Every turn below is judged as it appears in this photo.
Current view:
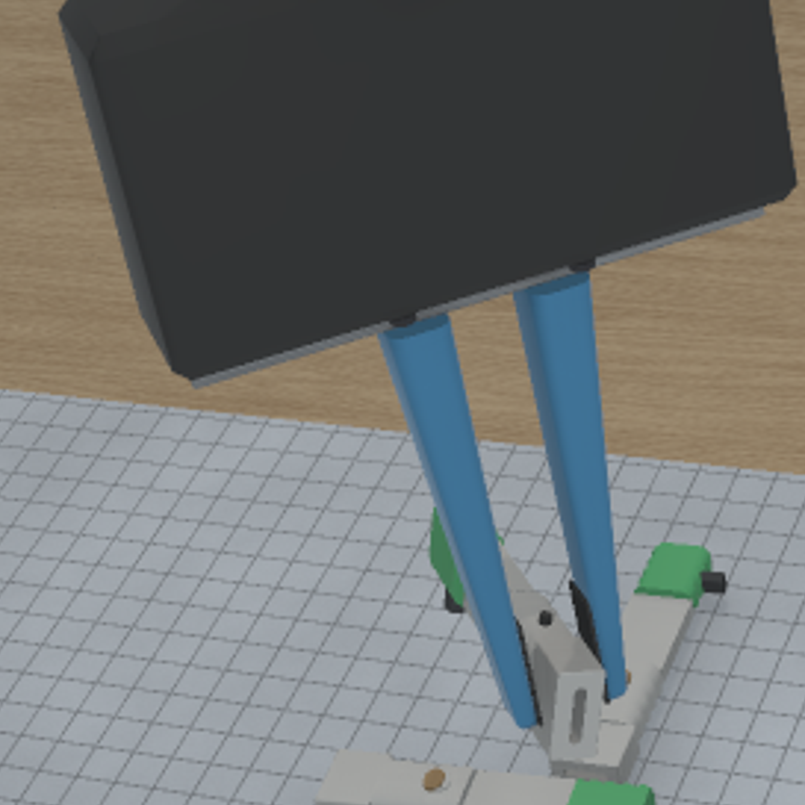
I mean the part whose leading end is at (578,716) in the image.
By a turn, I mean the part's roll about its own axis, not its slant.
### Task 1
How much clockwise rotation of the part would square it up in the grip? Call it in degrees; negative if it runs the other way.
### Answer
-16.6
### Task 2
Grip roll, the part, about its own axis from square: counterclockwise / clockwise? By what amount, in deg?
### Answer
16.6° clockwise
